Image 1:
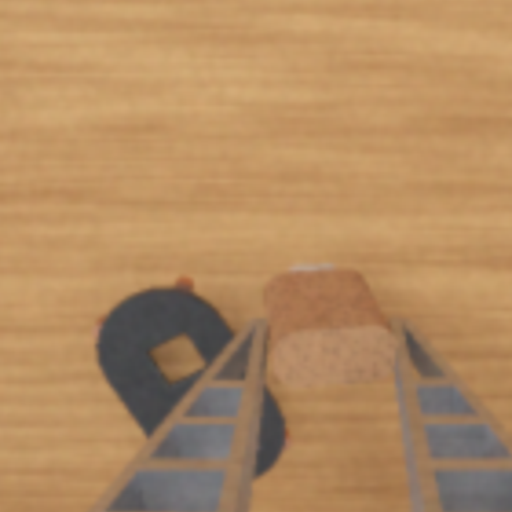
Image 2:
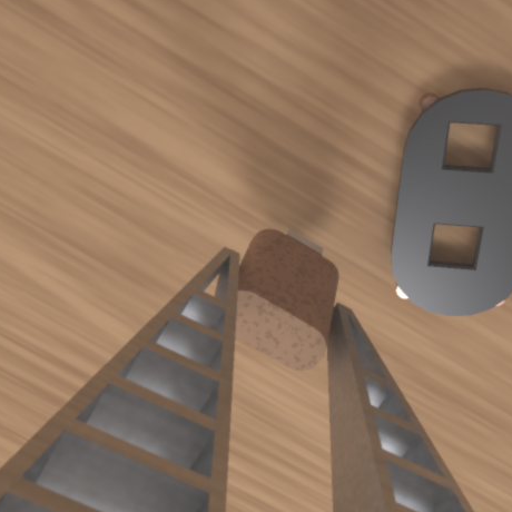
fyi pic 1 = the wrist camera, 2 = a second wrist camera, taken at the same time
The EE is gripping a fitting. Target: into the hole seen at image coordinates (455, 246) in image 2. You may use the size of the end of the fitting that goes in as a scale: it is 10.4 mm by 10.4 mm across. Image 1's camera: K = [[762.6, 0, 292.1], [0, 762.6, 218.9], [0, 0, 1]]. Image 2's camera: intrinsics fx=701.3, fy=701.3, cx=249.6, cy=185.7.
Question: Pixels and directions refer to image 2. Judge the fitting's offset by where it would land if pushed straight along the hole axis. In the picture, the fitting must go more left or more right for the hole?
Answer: More right
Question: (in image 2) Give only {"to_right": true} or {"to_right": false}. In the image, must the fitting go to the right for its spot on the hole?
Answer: {"to_right": true}
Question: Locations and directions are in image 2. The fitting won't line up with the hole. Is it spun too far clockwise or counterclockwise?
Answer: It's spun 26.0° too far clockwise.
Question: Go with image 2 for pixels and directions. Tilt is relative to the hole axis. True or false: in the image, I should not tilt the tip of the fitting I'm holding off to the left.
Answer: False
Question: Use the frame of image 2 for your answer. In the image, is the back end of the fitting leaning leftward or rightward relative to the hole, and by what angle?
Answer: Leftward, 5.2°
